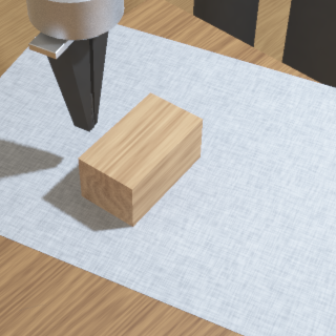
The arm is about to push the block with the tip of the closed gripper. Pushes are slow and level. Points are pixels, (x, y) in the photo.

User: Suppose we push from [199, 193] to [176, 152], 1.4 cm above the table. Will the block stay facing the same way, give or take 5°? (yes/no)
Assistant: no
